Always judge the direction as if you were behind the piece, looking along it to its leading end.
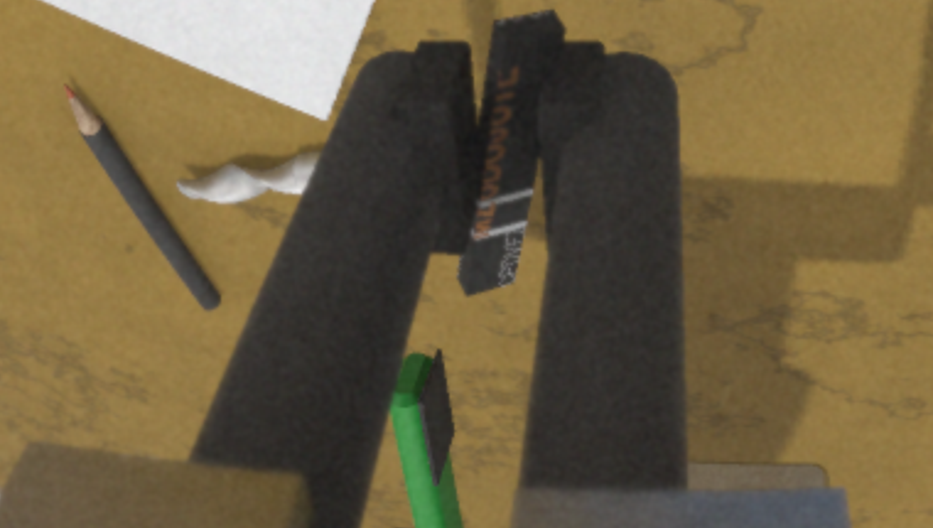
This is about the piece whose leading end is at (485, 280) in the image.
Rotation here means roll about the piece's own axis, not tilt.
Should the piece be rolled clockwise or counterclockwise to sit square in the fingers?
Clockwise

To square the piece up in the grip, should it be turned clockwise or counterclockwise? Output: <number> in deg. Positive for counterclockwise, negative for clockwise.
-29
